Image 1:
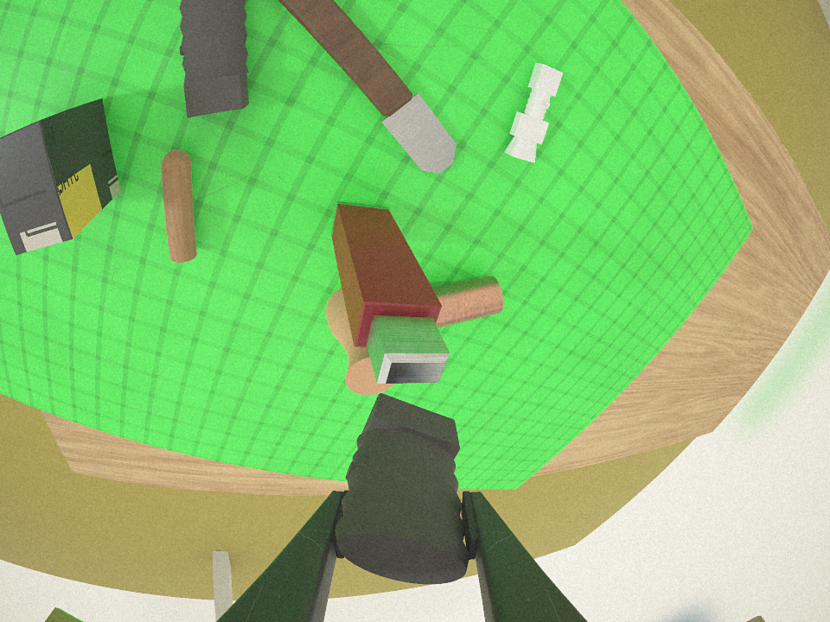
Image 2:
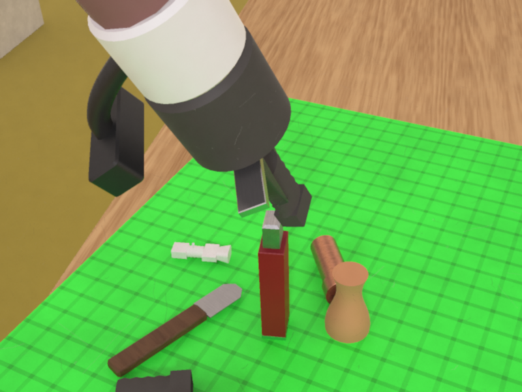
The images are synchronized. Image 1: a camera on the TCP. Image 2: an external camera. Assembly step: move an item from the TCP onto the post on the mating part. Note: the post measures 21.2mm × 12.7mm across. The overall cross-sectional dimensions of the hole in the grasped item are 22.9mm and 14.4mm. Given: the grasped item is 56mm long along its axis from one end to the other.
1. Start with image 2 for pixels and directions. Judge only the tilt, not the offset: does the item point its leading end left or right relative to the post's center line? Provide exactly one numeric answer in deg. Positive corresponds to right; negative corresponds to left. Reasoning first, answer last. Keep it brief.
Leading end at (297, 211)
30 mm back along its center line: (281, 188)
If it were straight, that would be at (297, 177)
The difference has a component of 16.0 px left
At about 1.44 px/mm, that's 16.0 / 1.44 = 11.1 mm
Its rear end leans asin(11.1 / 30) = 22° that way, so its leading end points right
Answer: 22
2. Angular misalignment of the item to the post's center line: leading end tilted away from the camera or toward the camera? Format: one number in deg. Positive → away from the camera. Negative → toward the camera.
18
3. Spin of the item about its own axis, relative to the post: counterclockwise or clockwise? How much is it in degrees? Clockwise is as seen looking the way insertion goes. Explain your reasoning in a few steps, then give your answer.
Across its leading end, its midline runs from (286, 211) to (308, 211)
Matched to the post, that would run from (285, 213) to (309, 209)
So it's rolled about 11° clockwise
Answer: Clockwise, 11 degrees
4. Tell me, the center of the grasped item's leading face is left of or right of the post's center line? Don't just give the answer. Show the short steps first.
Leading end at (297, 211), post at (272, 217)
Gap along the axis ≈ 7.3 mm
Pushed straight on, it lands at (297, 219)
Its miss has a component of 24.8 px right
Scale that way ≈ 1.36 px/mm
Offset = 24.8 / 1.36 = 18.2 mm
Answer: Right
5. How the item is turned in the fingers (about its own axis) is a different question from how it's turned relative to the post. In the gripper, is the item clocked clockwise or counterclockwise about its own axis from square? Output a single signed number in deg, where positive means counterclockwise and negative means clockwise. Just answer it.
-23
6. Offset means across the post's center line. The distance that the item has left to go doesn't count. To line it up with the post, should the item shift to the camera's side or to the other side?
the other side
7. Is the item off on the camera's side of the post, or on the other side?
the camera's side
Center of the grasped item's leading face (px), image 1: (407, 428)
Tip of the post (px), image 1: (415, 373)
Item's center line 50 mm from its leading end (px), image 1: (404, 541)
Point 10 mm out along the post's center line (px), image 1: (424, 397)
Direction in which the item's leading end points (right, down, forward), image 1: [0.00, -0.24, 0.97]
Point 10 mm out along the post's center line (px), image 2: (272, 206)
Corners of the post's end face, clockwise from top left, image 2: (268, 210), (279, 210), (276, 225), (265, 224)
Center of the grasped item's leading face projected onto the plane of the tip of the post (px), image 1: (402, 411)
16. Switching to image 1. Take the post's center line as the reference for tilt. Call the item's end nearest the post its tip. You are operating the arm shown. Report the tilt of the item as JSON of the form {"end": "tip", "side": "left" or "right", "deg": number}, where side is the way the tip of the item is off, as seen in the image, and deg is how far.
{"end": "tip", "side": "right", "deg": 9}
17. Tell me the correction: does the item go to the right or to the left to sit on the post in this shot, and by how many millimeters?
To the right, 7.9 millimeters
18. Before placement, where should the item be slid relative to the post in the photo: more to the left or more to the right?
It should be slid more to the right.
